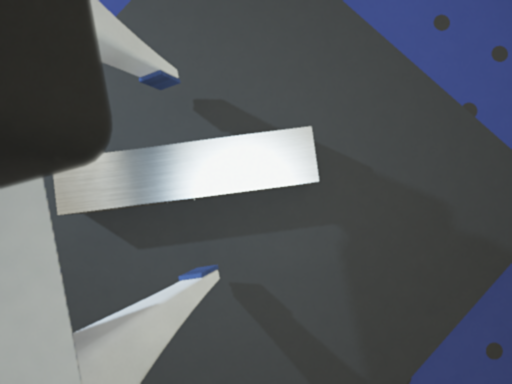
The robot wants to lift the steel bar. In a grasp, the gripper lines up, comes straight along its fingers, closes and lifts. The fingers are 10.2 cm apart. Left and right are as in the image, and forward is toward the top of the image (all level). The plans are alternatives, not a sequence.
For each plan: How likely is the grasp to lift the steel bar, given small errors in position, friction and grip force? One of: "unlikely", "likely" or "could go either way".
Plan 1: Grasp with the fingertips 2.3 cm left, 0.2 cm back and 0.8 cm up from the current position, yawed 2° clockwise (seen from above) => could go either way
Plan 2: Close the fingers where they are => likely
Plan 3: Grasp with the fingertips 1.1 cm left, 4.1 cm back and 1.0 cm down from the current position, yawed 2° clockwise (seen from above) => unlikely
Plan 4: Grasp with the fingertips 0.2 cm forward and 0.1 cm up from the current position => likely
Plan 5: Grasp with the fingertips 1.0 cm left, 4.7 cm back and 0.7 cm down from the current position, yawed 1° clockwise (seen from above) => unlikely
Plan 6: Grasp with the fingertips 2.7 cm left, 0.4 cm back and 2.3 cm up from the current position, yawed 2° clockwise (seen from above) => unlikely
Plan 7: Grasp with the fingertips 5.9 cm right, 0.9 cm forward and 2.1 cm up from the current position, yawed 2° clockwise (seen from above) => unlikely
